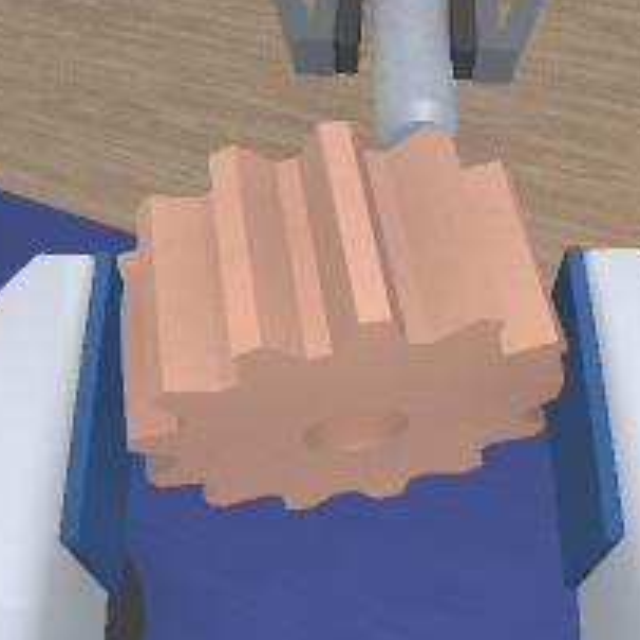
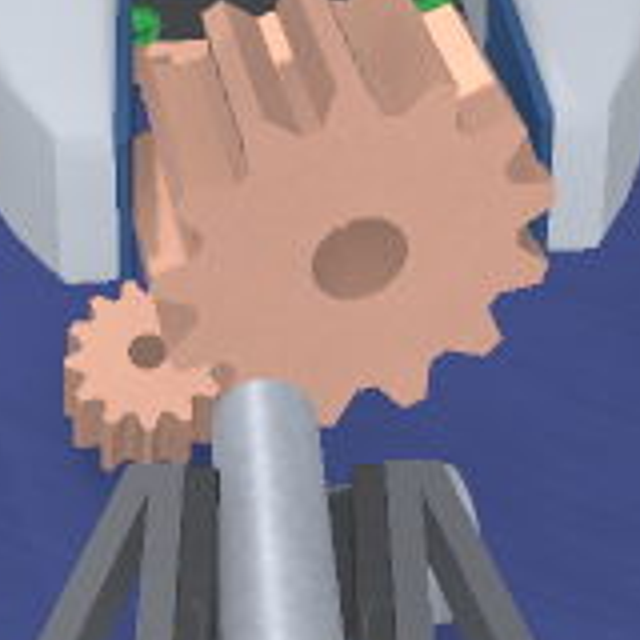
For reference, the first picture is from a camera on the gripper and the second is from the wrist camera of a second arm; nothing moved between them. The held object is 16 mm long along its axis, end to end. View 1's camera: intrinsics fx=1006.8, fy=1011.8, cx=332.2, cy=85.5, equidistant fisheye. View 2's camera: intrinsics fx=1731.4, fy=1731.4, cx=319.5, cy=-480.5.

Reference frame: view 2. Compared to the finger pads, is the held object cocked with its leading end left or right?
right
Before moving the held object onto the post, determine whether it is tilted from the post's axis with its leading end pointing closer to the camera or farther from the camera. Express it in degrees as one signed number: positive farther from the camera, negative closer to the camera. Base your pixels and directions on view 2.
2
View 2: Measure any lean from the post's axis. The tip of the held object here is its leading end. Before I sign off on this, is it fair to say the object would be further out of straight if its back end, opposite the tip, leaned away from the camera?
No
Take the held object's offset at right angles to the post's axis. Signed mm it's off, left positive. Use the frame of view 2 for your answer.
-9 mm
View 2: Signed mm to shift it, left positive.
9 mm
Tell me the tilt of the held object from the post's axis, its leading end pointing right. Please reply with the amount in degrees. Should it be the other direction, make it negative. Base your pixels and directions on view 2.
9
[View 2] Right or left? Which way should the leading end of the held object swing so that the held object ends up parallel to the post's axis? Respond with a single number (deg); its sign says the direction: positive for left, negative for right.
9
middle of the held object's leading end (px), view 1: (323, 255)
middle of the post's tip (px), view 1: (418, 138)
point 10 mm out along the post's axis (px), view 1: (424, 228)
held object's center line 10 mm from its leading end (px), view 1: (342, 360)
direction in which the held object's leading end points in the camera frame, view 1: [-0.16, -0.73, 0.66]
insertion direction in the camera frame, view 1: [0.00, -0.75, 0.66]
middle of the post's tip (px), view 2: (263, 406)
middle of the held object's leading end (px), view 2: (359, 258)
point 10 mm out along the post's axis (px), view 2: (254, 306)
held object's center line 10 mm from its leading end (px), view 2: (328, 177)
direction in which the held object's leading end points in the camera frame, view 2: [0.25, 0.32, -0.91]
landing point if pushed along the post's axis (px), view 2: (381, 386)
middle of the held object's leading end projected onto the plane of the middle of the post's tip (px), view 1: (323, 132)
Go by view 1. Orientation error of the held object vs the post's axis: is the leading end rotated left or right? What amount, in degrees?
9° left
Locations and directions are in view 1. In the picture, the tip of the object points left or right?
left
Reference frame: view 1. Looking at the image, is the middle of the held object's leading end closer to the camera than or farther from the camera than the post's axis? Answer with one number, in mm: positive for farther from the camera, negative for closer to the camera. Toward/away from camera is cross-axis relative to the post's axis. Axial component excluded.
-1
